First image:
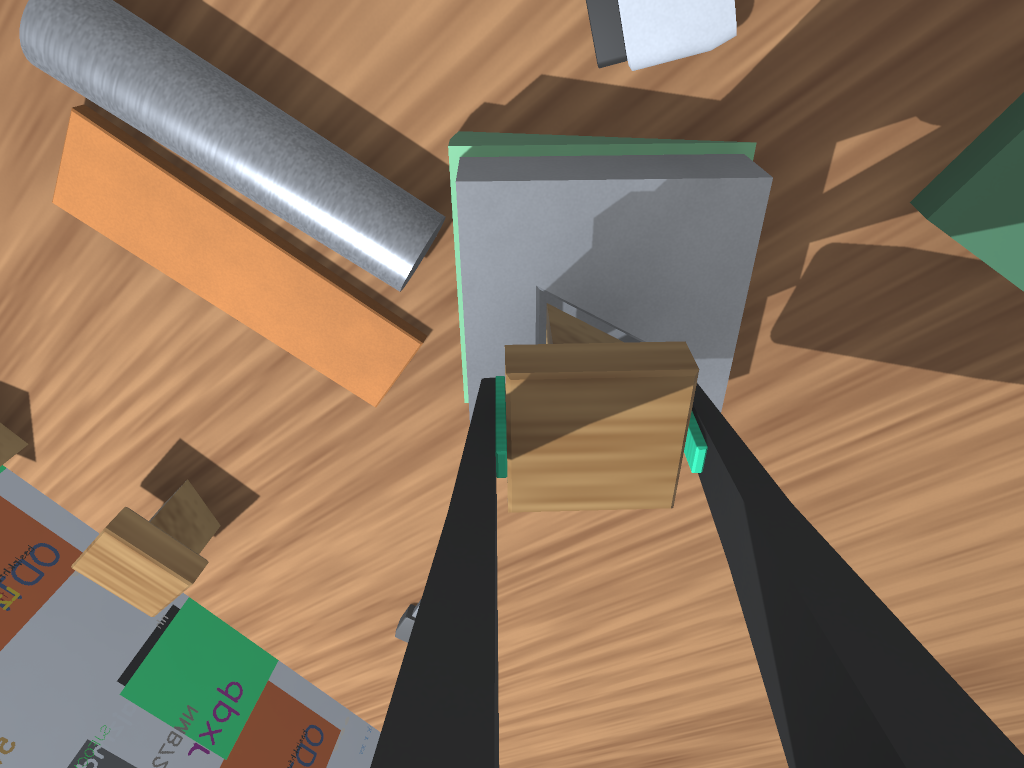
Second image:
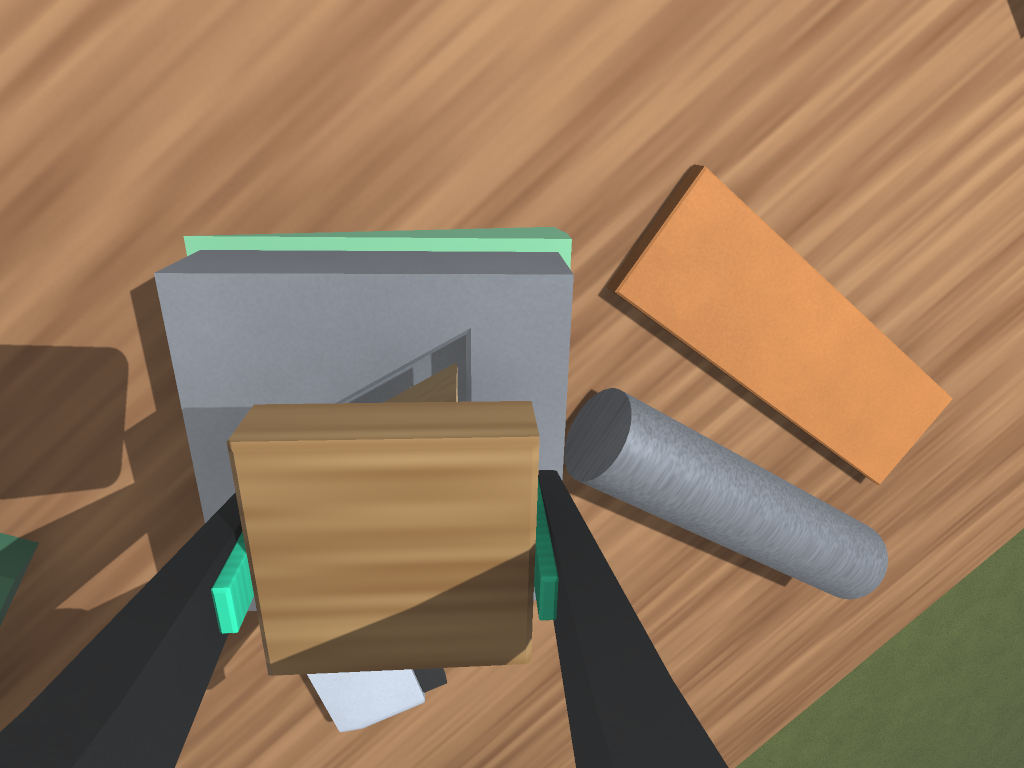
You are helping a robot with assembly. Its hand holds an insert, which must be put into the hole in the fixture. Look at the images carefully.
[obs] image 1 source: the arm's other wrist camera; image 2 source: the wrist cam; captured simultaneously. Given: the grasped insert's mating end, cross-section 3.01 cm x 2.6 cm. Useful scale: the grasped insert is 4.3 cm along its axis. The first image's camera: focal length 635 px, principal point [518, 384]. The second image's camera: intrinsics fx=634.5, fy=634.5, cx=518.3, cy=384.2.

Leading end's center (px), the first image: [576, 350]
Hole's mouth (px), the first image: [576, 349]
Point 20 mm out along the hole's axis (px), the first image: [584, 390]
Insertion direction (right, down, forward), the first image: [-0.03, -0.56, 0.82]
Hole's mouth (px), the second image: [414, 421]
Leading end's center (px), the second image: [415, 431]
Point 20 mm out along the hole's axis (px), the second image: [406, 471]
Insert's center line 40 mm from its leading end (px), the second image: [395, 556]
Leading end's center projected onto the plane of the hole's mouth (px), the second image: [416, 426]
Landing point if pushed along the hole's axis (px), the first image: [575, 346]

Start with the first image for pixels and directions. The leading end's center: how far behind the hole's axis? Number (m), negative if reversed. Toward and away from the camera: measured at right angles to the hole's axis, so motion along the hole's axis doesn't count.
-0.0011

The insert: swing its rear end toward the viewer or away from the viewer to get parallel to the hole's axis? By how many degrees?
0 degrees
